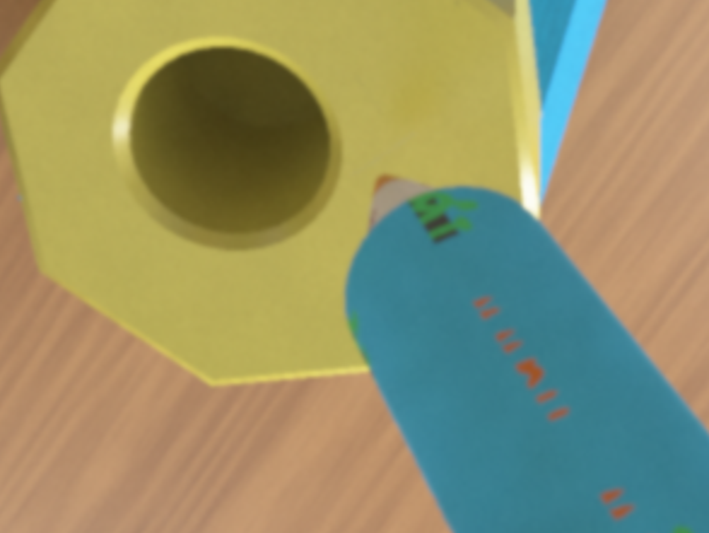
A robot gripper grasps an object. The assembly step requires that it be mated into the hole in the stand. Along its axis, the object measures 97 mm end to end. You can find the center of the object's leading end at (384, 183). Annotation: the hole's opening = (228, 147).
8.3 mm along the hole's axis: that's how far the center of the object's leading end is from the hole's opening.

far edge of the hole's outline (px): (204, 234)
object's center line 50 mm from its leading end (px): (533, 414)
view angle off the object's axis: 24°
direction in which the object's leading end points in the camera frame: [-0.30, -0.43, 0.85]
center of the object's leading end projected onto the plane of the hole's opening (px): (390, 150)
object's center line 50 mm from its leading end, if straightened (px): (333, 450)
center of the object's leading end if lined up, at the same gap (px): (215, 179)
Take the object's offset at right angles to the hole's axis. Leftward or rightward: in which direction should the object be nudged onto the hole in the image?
Leftward
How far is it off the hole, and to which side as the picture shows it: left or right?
15.6 mm to the right
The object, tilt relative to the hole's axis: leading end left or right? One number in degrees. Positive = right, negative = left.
-16
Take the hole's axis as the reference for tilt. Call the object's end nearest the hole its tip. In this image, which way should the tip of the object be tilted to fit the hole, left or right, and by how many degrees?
Right, 16 degrees
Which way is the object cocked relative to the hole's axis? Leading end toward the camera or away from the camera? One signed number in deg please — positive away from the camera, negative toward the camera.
7
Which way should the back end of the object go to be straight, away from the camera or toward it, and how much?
Away from the camera, 7 degrees.
